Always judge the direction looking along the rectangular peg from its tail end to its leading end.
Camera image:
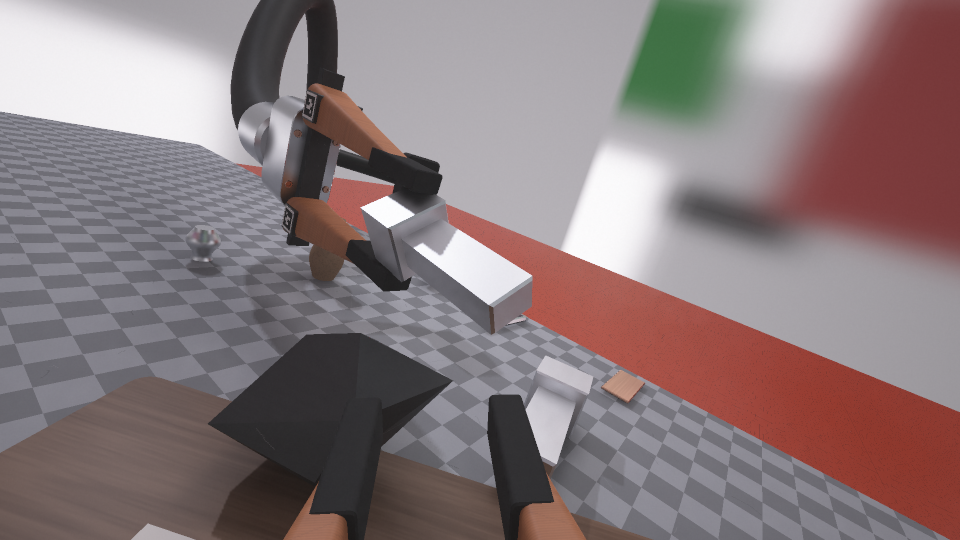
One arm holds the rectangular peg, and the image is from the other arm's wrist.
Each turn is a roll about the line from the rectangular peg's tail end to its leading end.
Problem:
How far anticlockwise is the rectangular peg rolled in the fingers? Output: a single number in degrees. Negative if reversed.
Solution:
-31
